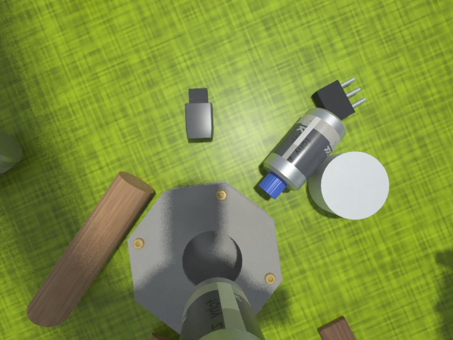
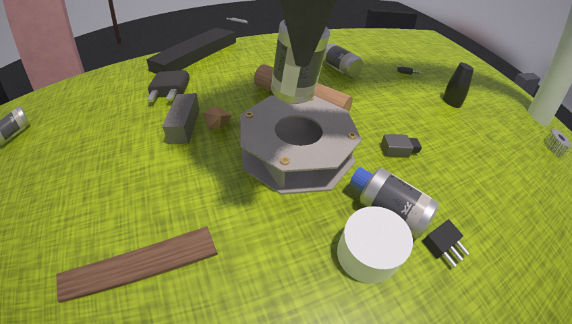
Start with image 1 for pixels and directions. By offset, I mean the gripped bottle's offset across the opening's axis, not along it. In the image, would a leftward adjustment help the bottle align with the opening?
Yes
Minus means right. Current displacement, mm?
-4.7 mm
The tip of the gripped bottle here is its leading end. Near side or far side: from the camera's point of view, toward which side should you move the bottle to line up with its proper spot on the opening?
Near side
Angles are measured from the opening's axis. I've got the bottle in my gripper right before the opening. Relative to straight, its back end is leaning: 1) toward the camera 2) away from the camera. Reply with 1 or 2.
1
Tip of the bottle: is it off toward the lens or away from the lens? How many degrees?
Away from the lens, 6°
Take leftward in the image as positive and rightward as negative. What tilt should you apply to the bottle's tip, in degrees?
-6°
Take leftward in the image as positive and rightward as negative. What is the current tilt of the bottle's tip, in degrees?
6°
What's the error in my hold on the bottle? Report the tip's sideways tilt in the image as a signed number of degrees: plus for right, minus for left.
-6°
